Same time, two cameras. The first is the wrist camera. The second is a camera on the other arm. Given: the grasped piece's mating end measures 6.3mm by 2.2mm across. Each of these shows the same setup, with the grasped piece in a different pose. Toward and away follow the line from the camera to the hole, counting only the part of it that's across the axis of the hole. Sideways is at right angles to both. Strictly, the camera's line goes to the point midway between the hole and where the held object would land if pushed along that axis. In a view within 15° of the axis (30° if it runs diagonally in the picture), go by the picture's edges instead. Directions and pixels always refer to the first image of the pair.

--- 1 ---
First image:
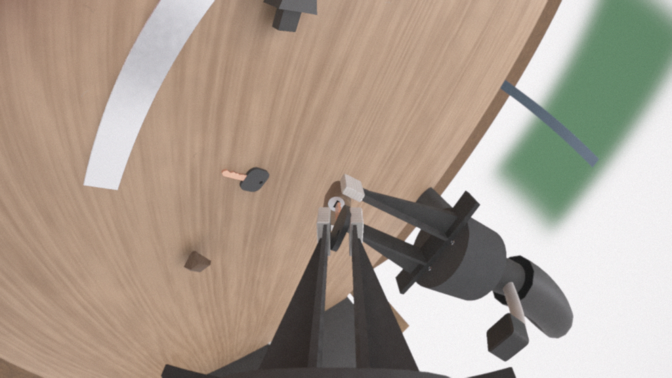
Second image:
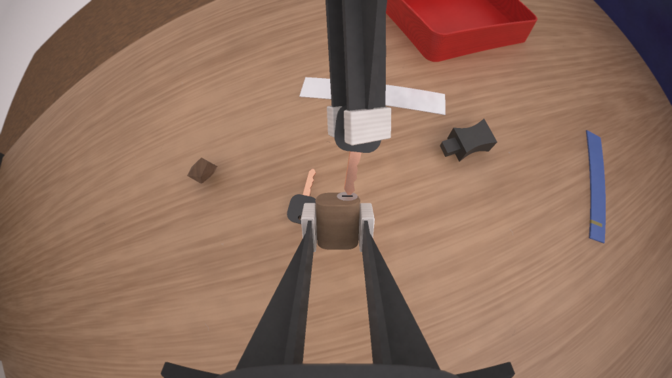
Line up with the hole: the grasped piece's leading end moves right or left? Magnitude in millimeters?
1.1 mm left

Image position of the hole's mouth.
(336, 204)

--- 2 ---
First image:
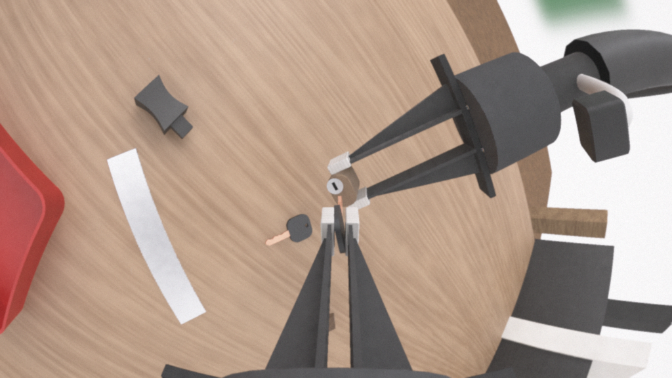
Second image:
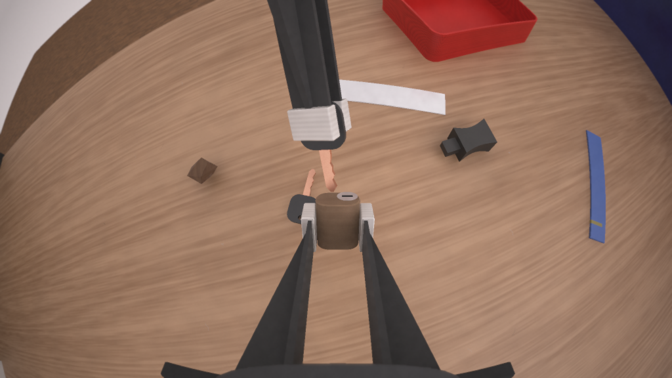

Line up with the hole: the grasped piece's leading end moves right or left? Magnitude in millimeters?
6.8 mm left

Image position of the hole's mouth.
(334, 186)

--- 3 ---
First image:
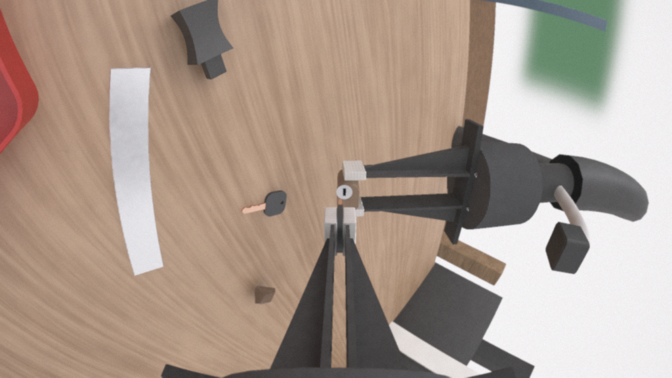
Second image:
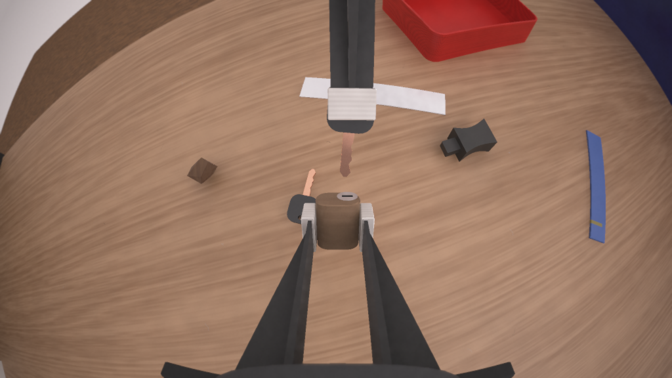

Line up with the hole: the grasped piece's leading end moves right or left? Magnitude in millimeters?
3.1 mm right

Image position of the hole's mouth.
(344, 192)

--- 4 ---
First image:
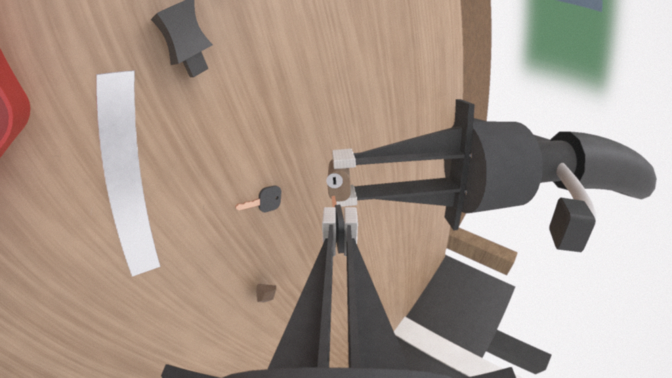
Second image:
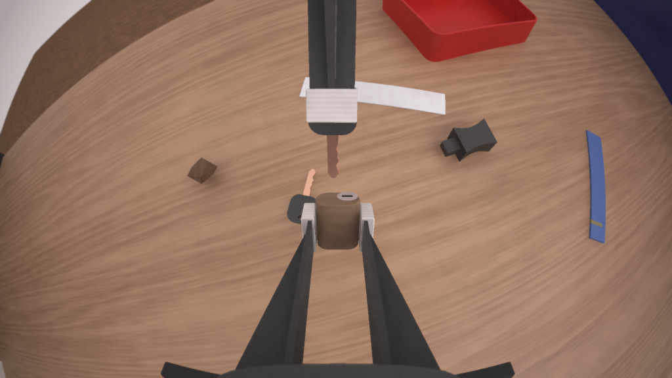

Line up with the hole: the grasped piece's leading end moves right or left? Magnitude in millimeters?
0.5 mm right

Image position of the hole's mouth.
(334, 180)

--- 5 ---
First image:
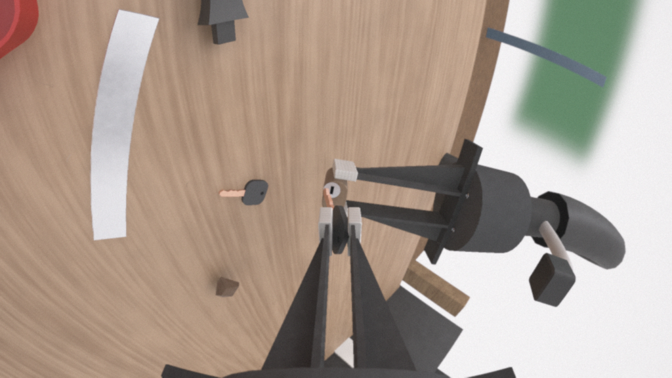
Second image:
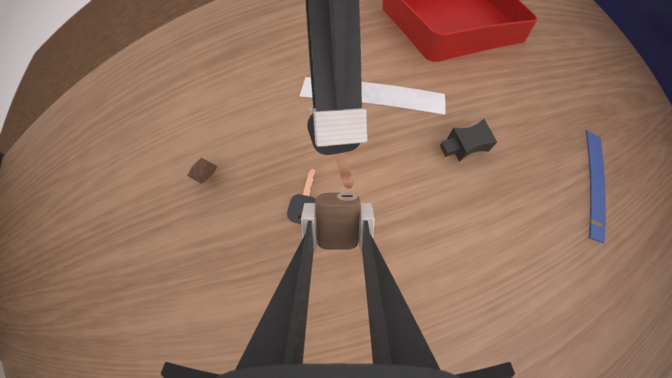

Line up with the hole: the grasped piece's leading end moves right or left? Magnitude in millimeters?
4.7 mm right

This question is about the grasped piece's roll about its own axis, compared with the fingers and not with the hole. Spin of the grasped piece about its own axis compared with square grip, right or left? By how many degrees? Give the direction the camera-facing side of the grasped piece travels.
16° right

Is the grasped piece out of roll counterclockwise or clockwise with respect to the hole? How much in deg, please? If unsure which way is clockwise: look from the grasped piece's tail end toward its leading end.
3° clockwise

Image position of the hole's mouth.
(331, 190)

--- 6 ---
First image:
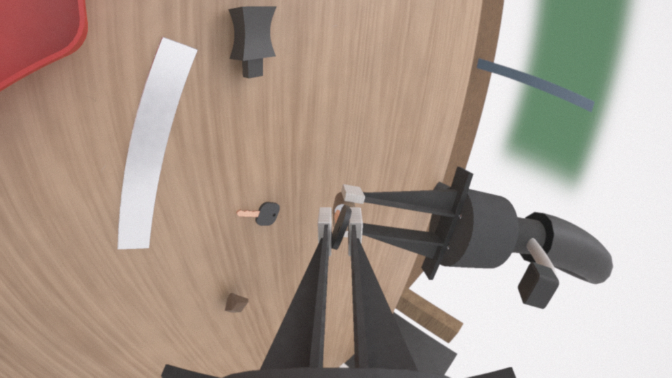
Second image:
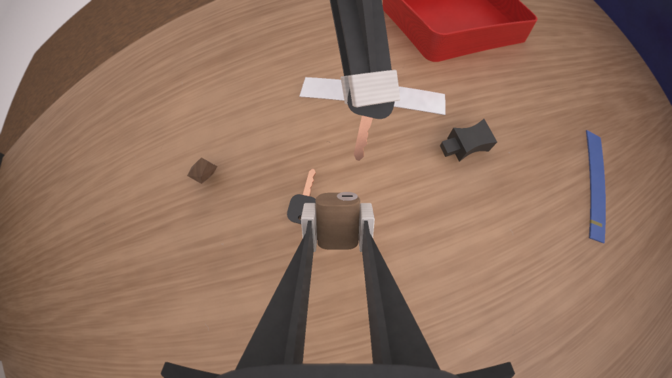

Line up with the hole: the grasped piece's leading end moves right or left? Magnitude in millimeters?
4.4 mm right

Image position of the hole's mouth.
(342, 211)
